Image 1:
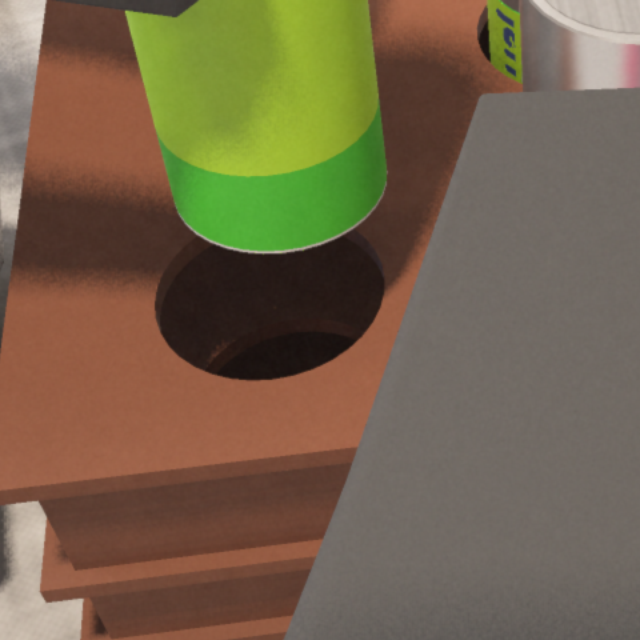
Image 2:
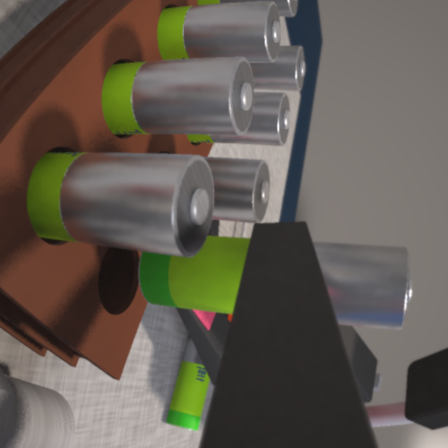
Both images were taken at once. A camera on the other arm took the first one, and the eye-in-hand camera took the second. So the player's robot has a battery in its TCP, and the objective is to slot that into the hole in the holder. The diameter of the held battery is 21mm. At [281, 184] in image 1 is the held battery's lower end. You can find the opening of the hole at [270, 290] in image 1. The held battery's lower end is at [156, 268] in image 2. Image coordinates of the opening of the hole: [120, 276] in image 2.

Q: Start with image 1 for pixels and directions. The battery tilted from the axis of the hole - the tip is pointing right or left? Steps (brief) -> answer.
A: Tip at [281, 184]
20 mm back along its center line: [250, 12]
If it were straight, that would be at [245, 21]
The difference has a component of 6.7 px right
At about 11.4 px/mm, that's 6.7 / 11.4 = 0.6 mm
Its tail end leans asin(0.6 / 20) = 2° that way, so its tip points left
So: Left

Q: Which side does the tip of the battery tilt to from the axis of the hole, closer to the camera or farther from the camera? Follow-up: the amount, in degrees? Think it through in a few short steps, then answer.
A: If it were straight, the battery would be seen about 47° from end-on
It's seen about 51° from end-on
Its tail end leans 51 - 47 = 4° farther from the camera, so its tip points closer to the camera
So: 4 degrees closer

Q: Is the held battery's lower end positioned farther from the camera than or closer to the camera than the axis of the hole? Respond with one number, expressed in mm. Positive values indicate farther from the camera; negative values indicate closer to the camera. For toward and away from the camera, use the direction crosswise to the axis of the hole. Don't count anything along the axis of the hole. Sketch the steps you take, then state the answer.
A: Image 1: tip at [281, 184], hole at [270, 290]
Image 2: tip at [156, 268], hole at [120, 276]
Let g be the gap along the axis, d the offset away from image 1's camera, and s the offset to the right in image 1
s ≈ 3.6 mm
In image 1 it looks 10.0 mm out along the axis: 0.68 g + 0.73 d - 0.01 s = 10.0
In image 2 it looks 10.1 mm out along the axis: 0.85 g - 0.51 d + 0.16 s = 10.1
Solving: g = 12.5 mm, d = 2.1 mm
So: 2.1

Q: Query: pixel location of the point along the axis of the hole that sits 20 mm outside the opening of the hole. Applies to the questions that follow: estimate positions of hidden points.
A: [235, 149]

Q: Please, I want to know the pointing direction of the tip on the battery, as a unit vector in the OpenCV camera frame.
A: [0.00, 0.68, 0.73]

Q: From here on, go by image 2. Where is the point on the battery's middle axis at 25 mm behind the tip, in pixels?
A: [236, 275]

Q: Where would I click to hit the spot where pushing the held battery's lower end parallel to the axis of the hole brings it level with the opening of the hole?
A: [121, 263]

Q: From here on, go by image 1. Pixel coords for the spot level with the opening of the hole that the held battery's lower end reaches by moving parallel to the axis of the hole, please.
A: [300, 269]
